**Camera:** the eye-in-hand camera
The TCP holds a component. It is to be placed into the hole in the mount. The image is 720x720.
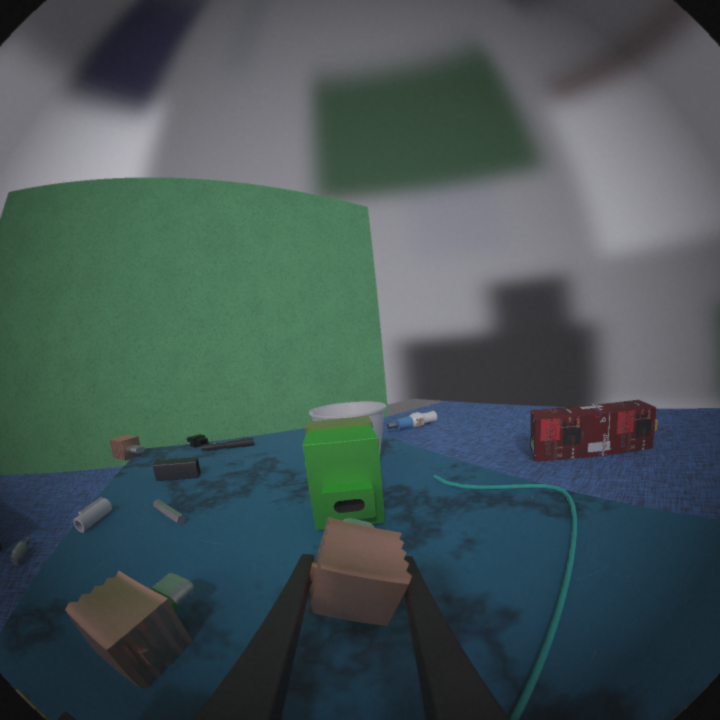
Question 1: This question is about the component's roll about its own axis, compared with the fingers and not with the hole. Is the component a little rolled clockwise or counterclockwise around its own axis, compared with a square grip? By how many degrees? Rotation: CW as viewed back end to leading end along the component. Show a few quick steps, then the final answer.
Across its leading end, its midline runs from [342, 522] to [372, 529]
Square in the fingers, that would run from [342, 525] to [373, 526]
So it's rolled about 14° clockwise
Answer: 14° clockwise
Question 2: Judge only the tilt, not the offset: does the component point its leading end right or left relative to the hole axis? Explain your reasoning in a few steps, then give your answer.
Leading end at [357, 525]
50 mm back along its center line: [356, 584]
If it were straight, that would be at [368, 584]
The difference has a component of 11.8 px left
At about 2.41 px/mm, that's 11.8 / 2.41 = 4.9 mm
Its back end leans asin(4.9 / 50) = 6° that way, so its leading end points right
Answer: right
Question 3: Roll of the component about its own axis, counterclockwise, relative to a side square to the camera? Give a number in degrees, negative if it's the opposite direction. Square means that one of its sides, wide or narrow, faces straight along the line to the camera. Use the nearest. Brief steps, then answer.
Across its leading end, its midline runs from [342, 522] to [372, 529]
Square to the camera, that would run from [342, 525] to [373, 526]
So it's rolled about 14° clockwise
Answer: -14
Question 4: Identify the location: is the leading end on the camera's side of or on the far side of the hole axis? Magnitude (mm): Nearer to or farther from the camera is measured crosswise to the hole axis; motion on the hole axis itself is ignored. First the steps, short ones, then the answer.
Leading end at [357, 525], hole at [349, 506]
Gap along the axis ≈ 17.5 mm
Pushed straight in, it lands at [355, 511]
Its miss has a component of 6.1 px away from the camera
Scale that way ≈ 1.38 px/mm
Offset = 6.1 / 1.38 = 4.4 mm
Answer: 4.4 mm to the far side
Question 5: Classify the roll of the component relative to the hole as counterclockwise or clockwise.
clockwise
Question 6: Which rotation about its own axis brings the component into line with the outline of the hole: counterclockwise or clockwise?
counterclockwise
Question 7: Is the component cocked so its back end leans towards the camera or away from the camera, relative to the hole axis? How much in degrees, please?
1° towards
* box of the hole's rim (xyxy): [333, 498, 364, 513]
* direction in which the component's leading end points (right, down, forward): [0.00, 0.00, 1.00]
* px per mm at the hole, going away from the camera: 1.4
